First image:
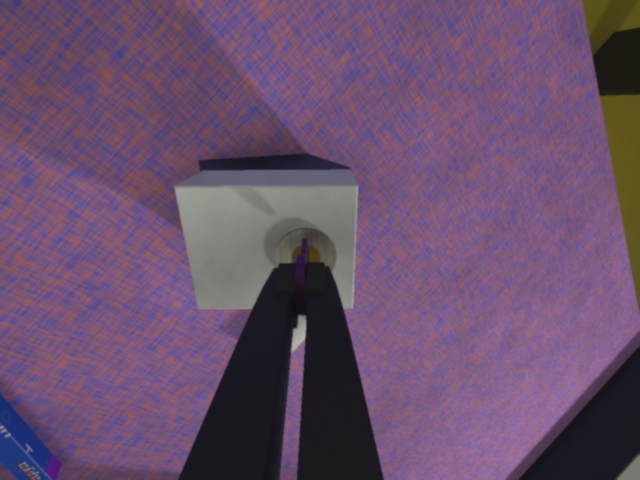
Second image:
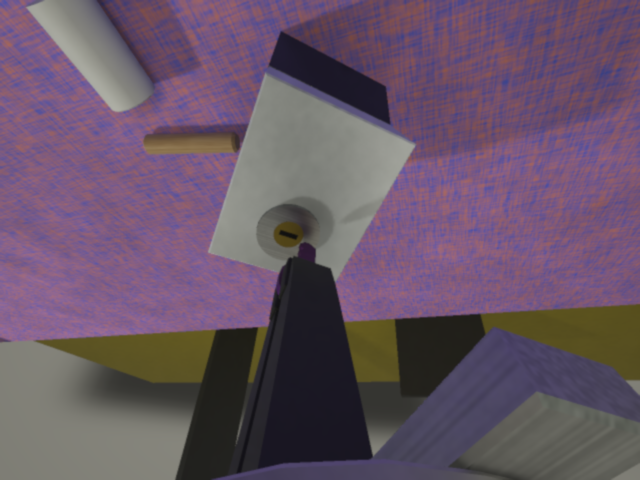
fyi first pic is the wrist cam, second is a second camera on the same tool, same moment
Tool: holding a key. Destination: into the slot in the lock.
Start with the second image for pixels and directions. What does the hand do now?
Tilt the key's back end 6° right and 3° to the far side, pivoting on its tip. Shift the key 9 mm left and 4 mm to the near side. Then slide it straight in.
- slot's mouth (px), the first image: (306, 257)
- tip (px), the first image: (305, 243)
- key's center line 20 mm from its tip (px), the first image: (303, 266)
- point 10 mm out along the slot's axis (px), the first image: (305, 266)
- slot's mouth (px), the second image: (288, 234)
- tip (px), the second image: (306, 244)
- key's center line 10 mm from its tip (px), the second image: (305, 255)
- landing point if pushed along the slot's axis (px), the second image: (306, 240)
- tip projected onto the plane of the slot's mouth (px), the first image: (306, 240)
